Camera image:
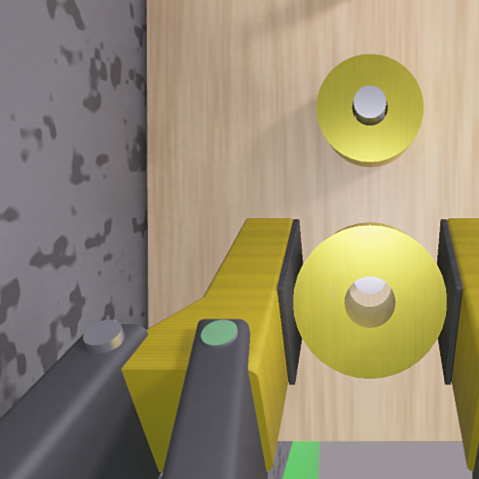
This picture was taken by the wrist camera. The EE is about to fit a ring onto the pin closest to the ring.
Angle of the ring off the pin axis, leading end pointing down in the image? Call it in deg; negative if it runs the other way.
0

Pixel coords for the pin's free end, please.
[369, 277]

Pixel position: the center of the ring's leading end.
[369, 285]

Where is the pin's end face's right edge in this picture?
[385, 277]

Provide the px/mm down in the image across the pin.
4.3

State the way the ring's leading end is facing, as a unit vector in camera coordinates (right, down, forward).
[0.00, -0.01, 1.00]

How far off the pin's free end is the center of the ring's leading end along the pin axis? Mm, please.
Hard to tell when looking along the axis: roughly 10 to 23 mm. A side view would help.

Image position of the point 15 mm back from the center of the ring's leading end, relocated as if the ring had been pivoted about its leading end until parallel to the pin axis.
[369, 298]

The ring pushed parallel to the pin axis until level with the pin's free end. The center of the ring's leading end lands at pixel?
[370, 277]
